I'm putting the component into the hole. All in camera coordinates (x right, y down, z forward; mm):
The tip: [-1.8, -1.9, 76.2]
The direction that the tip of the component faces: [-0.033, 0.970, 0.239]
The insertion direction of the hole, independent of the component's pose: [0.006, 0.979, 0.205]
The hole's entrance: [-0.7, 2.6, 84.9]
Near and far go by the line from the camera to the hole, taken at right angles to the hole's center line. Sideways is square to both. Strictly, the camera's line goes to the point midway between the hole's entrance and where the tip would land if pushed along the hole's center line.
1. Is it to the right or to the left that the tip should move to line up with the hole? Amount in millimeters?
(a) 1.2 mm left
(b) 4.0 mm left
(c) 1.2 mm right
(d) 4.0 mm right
c
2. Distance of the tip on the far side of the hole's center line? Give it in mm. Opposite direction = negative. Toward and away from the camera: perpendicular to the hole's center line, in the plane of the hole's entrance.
-7.6
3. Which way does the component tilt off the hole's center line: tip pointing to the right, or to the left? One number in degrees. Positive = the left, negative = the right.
2
